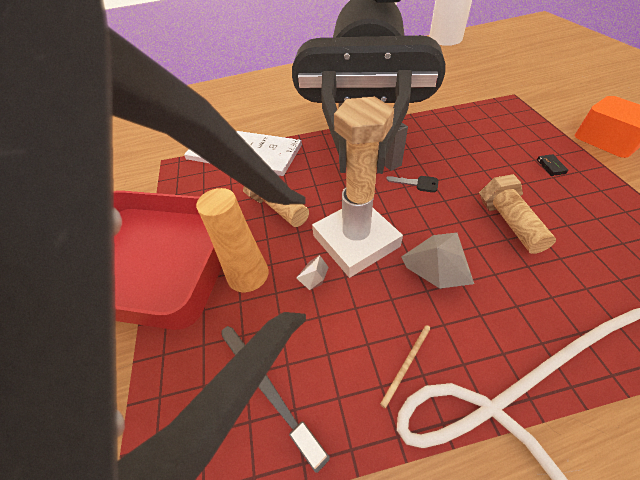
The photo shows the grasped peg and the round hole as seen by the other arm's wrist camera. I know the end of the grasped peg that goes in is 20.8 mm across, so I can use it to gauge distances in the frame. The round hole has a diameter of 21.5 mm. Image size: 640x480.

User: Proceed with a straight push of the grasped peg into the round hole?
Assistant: Not yet. Shift the grasped peg 2.1 mm left. Then slide it straight in.

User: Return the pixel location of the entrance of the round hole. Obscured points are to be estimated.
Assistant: (357, 194)

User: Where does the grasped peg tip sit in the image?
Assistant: (360, 193)

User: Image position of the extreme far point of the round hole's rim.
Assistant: (358, 184)

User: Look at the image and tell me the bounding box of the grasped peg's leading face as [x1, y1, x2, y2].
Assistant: [346, 184, 374, 203]

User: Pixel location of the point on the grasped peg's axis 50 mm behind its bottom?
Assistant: (362, 136)

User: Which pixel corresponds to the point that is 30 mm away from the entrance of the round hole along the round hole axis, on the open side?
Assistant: (358, 162)

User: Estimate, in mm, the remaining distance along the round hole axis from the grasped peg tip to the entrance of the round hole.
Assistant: 0.1 mm

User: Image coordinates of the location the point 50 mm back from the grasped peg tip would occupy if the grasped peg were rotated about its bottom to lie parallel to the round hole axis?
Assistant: (362, 136)

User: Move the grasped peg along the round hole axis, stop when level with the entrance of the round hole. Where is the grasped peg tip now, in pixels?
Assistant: (360, 193)
